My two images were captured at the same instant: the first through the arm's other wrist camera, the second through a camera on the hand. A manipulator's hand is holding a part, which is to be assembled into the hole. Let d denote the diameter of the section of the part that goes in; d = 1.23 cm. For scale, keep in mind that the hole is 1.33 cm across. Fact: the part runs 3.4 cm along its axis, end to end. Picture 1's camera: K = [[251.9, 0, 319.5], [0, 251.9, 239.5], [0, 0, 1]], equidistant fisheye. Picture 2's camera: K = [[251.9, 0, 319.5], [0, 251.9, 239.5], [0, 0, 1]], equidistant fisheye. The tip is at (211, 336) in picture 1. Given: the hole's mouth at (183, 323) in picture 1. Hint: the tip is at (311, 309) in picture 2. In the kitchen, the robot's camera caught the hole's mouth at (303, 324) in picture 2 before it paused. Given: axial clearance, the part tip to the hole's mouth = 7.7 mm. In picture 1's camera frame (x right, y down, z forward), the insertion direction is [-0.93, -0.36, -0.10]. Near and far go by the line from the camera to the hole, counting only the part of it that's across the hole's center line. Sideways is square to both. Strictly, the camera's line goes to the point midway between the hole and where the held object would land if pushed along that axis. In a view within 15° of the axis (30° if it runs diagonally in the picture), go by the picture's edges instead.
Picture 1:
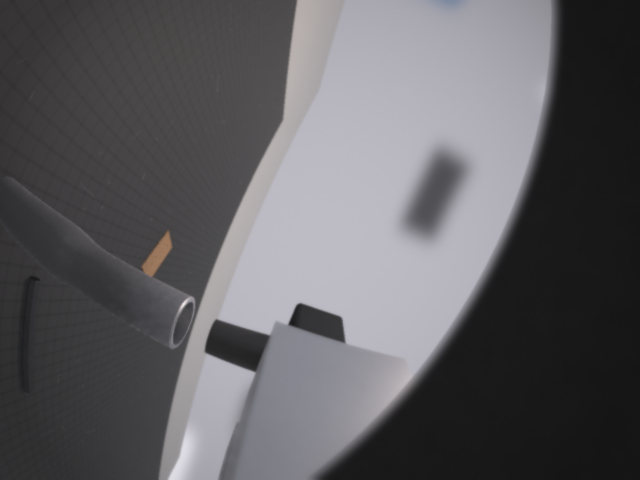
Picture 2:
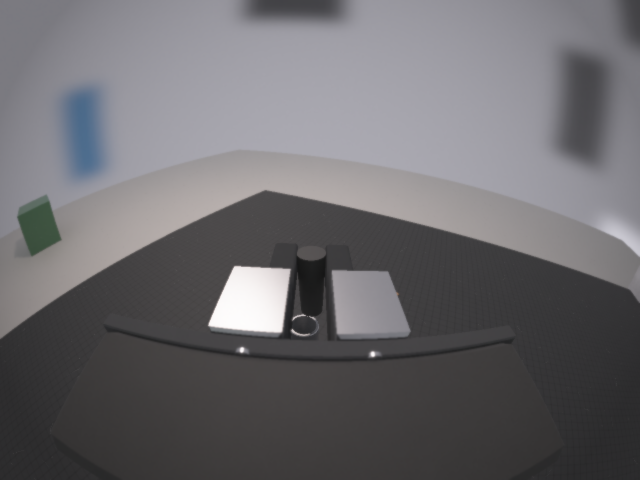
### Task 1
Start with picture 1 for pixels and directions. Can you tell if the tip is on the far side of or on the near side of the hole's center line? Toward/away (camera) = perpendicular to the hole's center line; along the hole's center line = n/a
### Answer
far side

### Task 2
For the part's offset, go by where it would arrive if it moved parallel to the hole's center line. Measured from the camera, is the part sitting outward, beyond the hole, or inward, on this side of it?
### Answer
Outward

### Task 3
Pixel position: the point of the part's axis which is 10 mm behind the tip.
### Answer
(242, 347)

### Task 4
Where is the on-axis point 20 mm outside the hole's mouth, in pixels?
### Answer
(249, 351)

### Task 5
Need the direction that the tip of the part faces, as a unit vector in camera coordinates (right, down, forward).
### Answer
[-0.94, -0.32, -0.12]

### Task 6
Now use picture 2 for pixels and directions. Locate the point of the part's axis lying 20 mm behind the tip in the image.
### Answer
(311, 278)

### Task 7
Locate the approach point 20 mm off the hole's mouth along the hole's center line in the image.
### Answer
(303, 296)

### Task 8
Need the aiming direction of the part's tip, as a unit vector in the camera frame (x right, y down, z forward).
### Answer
[-0.01, 0.89, 0.45]

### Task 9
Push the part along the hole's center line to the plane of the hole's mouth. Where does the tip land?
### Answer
(311, 319)

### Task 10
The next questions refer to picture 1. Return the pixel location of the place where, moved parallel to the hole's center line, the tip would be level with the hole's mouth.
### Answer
(188, 325)
